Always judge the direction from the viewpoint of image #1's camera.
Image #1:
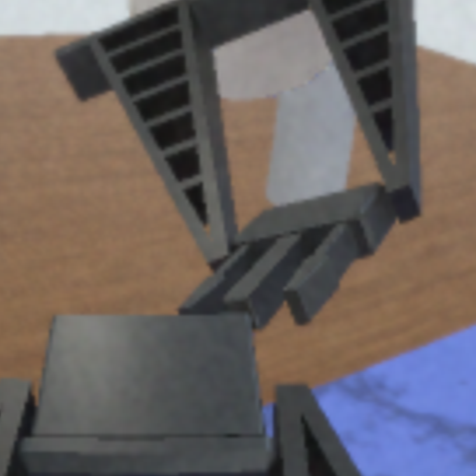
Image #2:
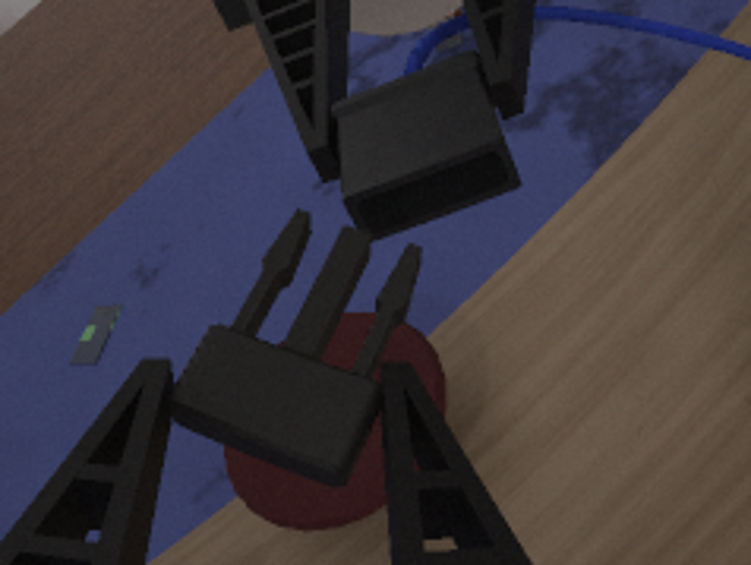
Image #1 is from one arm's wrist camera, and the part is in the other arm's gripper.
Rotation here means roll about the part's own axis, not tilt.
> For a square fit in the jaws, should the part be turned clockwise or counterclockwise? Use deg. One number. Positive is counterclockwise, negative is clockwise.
2
